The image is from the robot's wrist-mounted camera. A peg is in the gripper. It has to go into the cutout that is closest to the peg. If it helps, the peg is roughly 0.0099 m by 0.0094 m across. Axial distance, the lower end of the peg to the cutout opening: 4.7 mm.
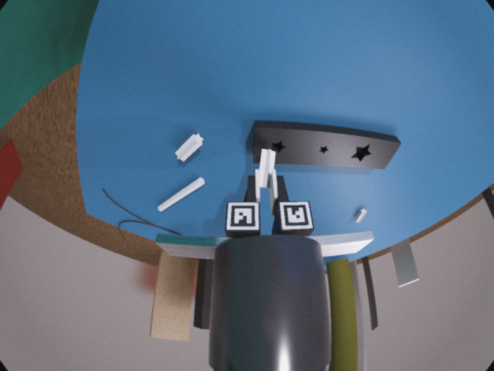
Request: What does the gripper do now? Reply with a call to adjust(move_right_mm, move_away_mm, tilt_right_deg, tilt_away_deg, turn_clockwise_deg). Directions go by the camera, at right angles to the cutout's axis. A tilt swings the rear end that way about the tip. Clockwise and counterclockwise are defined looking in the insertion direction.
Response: adjust(7.3, 1.5, 13, -30, 2)
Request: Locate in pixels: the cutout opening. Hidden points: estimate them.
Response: [277, 147]
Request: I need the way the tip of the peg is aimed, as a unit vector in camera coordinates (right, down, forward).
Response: [0.14, -0.99, 0.10]
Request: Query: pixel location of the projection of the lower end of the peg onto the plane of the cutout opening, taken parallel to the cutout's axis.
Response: [267, 146]
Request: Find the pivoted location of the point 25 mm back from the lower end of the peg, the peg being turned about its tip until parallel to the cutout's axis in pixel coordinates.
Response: [270, 178]
